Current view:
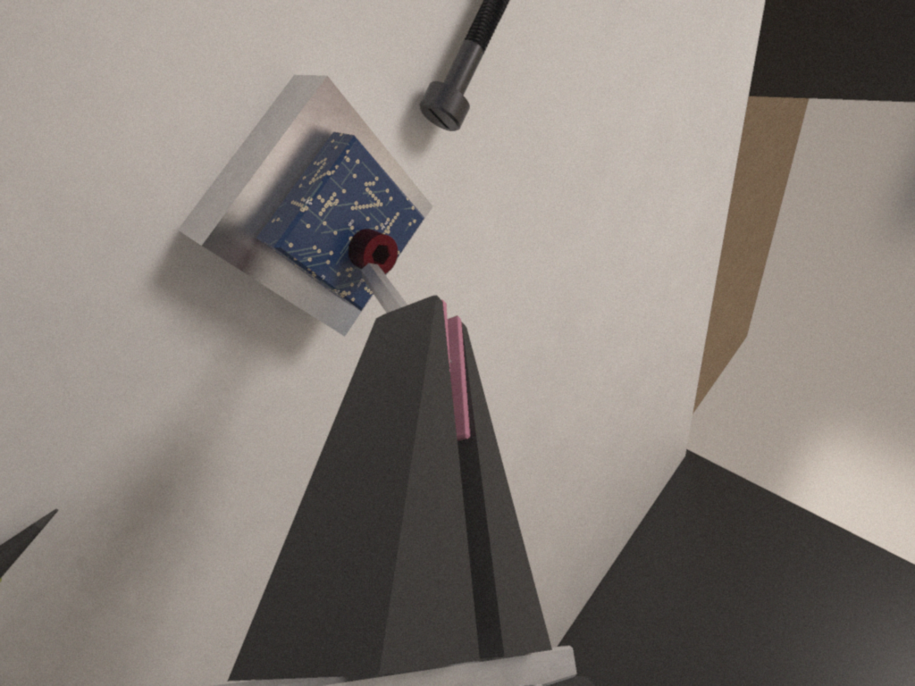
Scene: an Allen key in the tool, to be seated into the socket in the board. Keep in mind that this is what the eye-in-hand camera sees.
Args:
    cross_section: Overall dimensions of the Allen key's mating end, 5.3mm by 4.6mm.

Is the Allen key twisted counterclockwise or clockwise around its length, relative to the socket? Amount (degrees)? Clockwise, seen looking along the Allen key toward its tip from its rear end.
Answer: Clockwise, 3°
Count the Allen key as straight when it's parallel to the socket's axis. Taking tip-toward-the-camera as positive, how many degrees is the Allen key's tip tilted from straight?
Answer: -4 degrees
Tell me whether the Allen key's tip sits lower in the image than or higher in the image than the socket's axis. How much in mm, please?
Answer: Lower, 4.9 mm
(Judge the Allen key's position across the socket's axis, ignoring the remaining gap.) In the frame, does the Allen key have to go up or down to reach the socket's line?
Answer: It has to go up in the frame.
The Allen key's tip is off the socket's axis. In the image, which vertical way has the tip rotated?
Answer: Up
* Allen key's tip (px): (369, 271)
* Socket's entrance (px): (381, 255)
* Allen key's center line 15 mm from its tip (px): (393, 303)
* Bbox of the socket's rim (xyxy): [372, 245, 389, 265]
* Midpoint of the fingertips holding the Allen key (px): (422, 319)
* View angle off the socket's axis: 39°
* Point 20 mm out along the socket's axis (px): (431, 276)
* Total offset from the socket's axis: 5.5 mm
